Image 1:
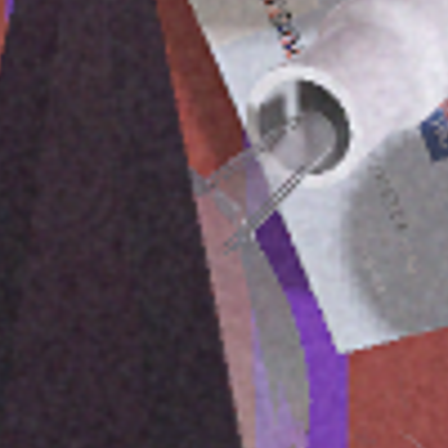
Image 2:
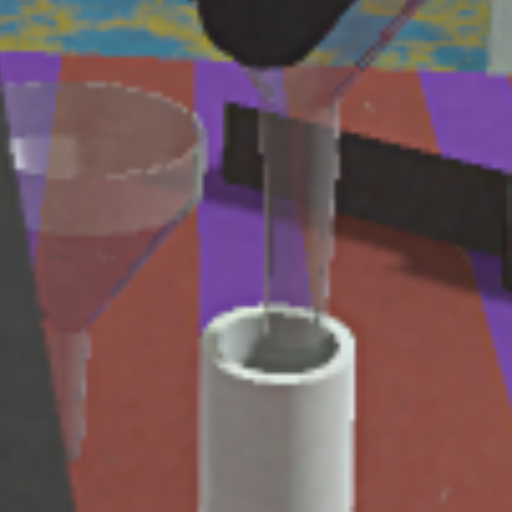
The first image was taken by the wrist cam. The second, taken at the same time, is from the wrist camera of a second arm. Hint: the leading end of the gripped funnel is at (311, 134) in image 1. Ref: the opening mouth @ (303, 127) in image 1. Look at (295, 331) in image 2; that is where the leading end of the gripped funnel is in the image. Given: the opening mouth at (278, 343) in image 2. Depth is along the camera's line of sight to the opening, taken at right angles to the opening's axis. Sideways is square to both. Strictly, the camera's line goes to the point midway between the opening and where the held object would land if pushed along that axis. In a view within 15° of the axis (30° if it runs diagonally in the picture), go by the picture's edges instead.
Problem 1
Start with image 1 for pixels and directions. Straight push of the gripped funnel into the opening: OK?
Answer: Yes. It's lined up and straight, so slide it straight in.
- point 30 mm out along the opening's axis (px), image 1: (176, 231)
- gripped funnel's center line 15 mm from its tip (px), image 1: (254, 183)
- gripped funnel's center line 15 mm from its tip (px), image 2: (298, 191)
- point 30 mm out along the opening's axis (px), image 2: (282, 56)
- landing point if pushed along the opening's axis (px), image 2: (294, 344)
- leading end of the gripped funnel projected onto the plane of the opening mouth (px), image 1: (316, 130)
